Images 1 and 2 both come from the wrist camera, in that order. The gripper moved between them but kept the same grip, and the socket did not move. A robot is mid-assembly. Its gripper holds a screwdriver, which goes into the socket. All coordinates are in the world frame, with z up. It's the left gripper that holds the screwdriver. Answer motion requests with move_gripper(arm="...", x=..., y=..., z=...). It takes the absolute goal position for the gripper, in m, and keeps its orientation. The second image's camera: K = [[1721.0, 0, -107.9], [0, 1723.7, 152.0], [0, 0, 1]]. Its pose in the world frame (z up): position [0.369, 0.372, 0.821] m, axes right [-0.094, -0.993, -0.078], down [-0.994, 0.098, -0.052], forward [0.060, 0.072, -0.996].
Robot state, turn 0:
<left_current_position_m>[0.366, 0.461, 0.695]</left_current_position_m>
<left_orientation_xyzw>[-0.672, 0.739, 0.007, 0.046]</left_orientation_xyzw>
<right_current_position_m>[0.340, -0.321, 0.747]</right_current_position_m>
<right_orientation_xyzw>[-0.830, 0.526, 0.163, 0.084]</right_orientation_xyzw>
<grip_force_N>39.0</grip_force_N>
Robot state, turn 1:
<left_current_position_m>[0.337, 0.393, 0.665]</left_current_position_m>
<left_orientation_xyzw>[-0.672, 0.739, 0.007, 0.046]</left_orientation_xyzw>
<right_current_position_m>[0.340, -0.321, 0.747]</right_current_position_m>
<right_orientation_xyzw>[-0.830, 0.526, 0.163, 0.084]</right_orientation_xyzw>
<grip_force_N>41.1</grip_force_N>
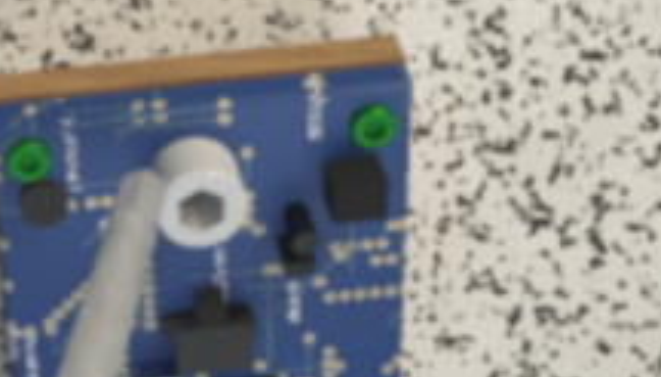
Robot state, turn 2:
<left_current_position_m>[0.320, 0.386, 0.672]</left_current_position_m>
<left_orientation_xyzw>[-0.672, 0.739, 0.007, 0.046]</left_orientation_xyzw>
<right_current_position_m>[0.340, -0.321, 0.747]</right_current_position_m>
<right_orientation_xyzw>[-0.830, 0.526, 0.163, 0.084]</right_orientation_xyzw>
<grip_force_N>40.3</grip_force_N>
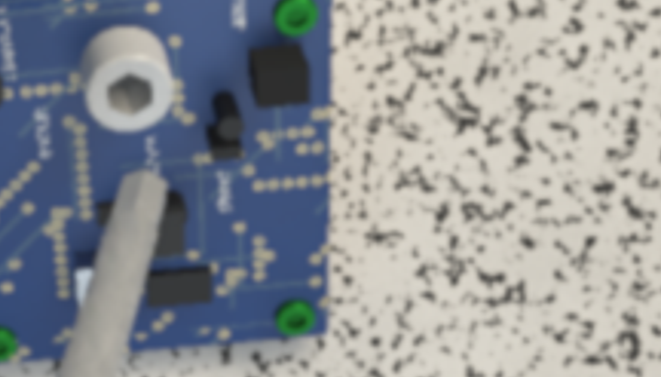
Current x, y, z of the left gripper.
[0.320, 0.386, 0.672]

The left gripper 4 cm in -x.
move_gripper(arm="left", x=0.280, y=0.386, z=0.672)

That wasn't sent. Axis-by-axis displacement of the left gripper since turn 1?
[-0.017, -0.007, 0.007]
